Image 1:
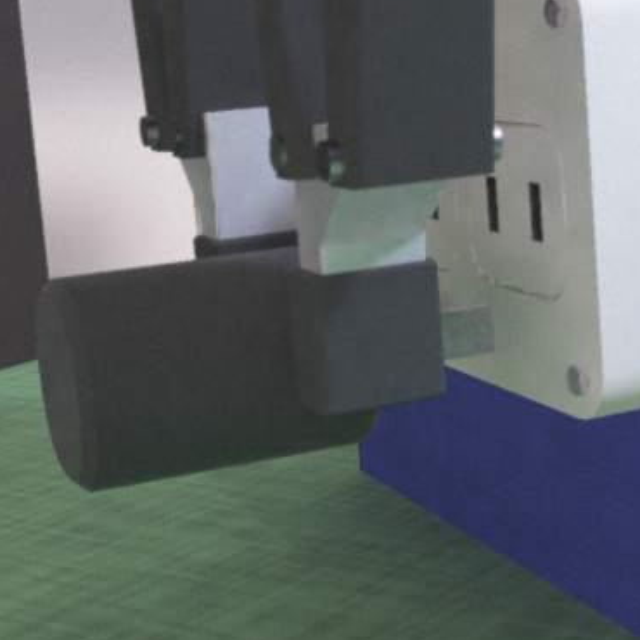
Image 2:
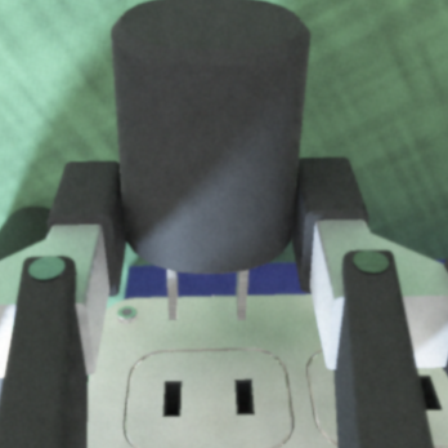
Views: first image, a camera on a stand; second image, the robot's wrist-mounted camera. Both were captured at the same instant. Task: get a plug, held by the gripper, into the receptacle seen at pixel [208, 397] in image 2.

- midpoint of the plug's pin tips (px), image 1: (472, 320)
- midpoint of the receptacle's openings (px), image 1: (513, 208)
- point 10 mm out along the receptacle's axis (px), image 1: (447, 216)
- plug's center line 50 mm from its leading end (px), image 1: (104, 378)
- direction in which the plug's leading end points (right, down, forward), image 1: [0.91, -0.12, 0.40]
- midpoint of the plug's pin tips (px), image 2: (207, 309)
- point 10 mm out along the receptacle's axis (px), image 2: (207, 357)
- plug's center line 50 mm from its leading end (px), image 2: (210, 58)
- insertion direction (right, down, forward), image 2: [0.00, 0.84, 0.55]
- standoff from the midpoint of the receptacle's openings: 0.74 cm
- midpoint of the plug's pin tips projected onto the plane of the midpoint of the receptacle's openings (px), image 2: (207, 338)
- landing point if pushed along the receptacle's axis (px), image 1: (520, 312)
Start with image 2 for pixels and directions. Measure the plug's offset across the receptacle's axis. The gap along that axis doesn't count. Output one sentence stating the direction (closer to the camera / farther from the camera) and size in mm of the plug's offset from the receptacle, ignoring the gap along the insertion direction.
The plug is 14.5 mm farther from the camera.
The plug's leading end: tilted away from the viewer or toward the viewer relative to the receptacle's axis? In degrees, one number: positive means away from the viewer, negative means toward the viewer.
0
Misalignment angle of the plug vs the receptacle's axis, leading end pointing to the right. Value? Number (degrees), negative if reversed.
-2
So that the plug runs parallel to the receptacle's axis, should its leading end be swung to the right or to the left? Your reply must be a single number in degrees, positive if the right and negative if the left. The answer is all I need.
+2
